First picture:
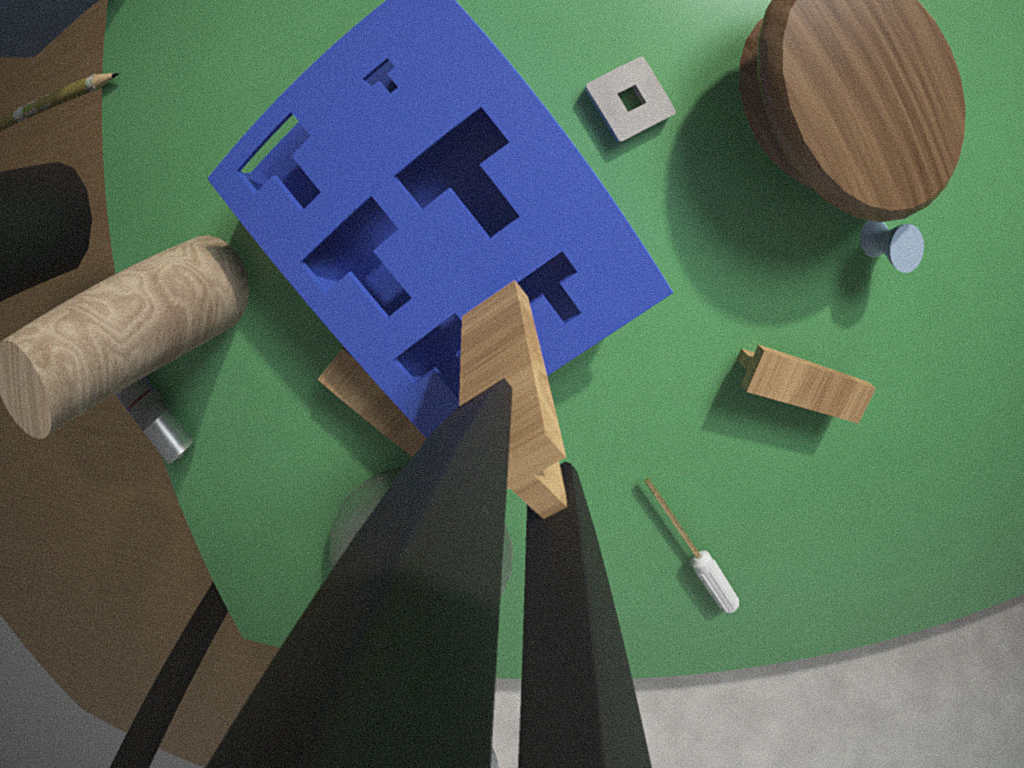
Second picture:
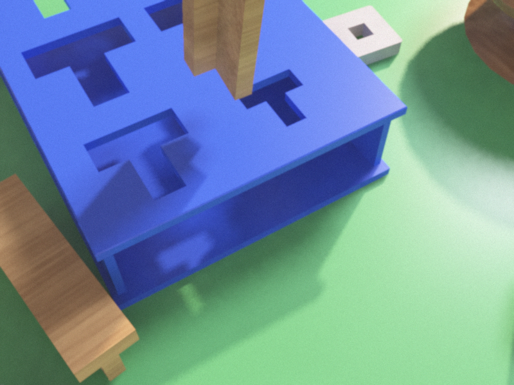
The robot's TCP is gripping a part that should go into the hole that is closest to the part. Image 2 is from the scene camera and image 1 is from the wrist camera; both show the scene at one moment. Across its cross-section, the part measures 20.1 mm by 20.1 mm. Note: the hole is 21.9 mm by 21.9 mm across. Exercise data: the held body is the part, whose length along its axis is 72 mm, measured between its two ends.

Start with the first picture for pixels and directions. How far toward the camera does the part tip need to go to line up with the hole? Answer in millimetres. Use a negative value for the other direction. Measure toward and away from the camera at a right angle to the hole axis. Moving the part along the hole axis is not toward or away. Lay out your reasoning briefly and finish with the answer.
The first picture: tip at (506, 321), hole at (554, 294)
The second picture: tip at (227, 72), hole at (278, 100)
Let g be the gap along the axis, d the offset away from the first picture's camera, and s the offset to the right in the first picture
s ≈ -15.8 mm
In the first picture it looks 5.6 mm out along the axis: 0.26 g + 0.95 d + 0.17 s = 5.6
In the second picture it looks 8.0 mm out along the axis: 0.69 g - 0.73 d - 0.03 s = 8.0
Solving: g = 15.6 mm, d = 4.4 mm
So: 4.4

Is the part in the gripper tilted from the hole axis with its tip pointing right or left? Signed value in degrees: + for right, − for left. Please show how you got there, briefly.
Tip at (506, 321)
50 mm back along its center line: (520, 419)
If it were straight, that would be at (496, 390)
The difference has a component of 23.0 px right
At about 4.42 px/mm, that's 23.0 / 4.42 = 5.2 mm
Its back end leans asin(5.2 / 50) = 6° that way, so its tip points left
So: -6

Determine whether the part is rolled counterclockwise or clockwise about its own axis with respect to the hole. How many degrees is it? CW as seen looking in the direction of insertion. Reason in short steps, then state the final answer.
Across its tip, its midline runs from (481, 338) to (533, 303)
Matched to the hole, that would run from (481, 338) to (532, 303)
So it's rolled about 1° clockwise
So: 1 degree clockwise

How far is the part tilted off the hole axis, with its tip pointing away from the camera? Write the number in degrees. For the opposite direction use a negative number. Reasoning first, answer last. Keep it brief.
If it were straight, the part would be seen about 18° from end-on
It's seen about 27° from end-on
Its back end leans 27 - 18 = 9° away from the camera, so its tip points toward the camera
So: -9
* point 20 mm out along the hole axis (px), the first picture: (557, 311)
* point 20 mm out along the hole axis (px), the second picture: (280, 55)
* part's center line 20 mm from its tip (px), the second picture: (231, 29)
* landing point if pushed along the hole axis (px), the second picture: (229, 107)
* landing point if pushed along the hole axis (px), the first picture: (508, 307)
